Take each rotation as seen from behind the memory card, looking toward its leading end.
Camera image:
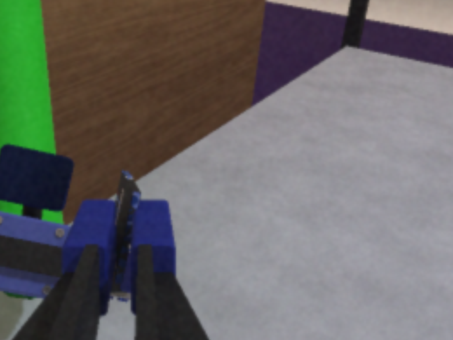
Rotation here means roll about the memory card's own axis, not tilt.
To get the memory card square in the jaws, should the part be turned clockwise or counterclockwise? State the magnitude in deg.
Counterclockwise, 12 degrees
